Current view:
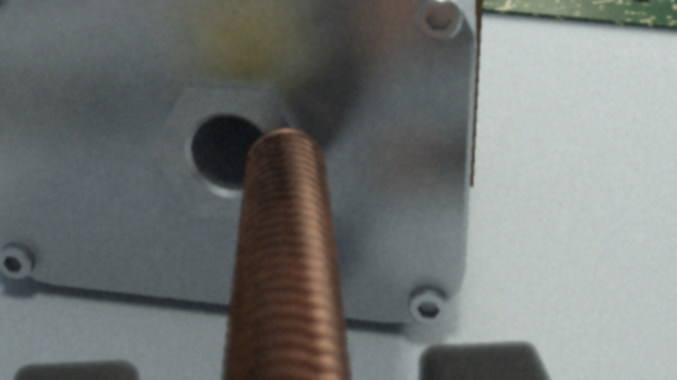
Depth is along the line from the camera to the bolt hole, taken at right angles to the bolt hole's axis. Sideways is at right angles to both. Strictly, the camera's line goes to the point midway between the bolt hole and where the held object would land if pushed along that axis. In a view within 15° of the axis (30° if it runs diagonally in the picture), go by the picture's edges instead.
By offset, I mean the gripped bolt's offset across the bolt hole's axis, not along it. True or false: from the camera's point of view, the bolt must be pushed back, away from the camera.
True
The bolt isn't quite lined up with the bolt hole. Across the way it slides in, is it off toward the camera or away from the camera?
toward
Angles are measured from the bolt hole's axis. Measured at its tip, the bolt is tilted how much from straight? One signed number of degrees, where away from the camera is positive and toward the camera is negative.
+9°
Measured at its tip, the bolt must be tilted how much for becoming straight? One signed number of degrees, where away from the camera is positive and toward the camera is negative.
-9°
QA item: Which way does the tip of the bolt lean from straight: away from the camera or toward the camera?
The tip leans 9° away from the camera.
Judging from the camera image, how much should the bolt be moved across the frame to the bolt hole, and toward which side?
8.1 mm toward the left
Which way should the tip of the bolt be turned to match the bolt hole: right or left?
Right
